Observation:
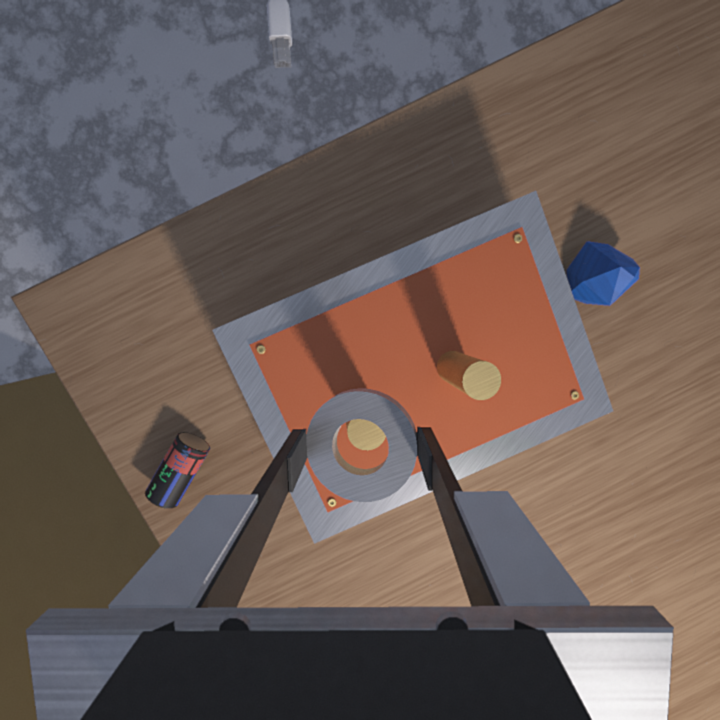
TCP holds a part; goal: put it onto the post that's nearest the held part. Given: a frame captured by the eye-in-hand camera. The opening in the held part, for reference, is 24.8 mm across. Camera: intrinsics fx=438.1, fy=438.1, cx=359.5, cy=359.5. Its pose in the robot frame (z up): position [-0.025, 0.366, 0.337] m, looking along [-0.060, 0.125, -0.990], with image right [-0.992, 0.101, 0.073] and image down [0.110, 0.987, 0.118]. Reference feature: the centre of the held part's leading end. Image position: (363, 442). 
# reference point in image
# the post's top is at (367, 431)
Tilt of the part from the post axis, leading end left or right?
right
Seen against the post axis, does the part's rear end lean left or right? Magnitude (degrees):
left, 14.0 degrees
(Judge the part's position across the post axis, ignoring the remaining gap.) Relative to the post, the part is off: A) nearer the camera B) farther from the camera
A
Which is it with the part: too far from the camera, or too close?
Too close to the camera, 3.0 mm.
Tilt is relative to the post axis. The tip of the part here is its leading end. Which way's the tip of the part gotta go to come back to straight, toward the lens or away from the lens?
Toward
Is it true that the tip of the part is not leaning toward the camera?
Yes
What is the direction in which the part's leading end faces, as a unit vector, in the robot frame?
[-0.25, 0.05, -0.97]
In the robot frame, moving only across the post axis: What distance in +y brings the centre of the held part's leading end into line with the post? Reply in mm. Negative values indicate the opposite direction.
2.4
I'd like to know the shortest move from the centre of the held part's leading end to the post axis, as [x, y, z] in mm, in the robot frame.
[-3.6, 2.4, 0.0]
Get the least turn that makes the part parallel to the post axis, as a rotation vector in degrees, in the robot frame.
[-3, -15, 0]
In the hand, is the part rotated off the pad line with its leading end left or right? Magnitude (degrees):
right, 9.3 degrees
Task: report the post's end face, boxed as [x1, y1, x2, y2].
[347, 411, 386, 450]
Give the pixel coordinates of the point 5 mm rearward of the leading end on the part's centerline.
(361, 445)
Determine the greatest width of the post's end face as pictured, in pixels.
39 px
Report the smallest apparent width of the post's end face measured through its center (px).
38 px
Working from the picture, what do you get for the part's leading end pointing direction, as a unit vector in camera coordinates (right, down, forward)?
[0.19, -0.09, 0.98]
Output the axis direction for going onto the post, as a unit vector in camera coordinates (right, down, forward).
[-0.07, -0.12, 0.99]
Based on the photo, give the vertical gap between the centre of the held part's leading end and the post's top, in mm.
24.5 mm
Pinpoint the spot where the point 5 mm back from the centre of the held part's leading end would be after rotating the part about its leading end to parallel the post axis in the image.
(364, 445)
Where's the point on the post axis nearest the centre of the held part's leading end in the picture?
(372, 446)
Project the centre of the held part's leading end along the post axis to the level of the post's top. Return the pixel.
(359, 427)
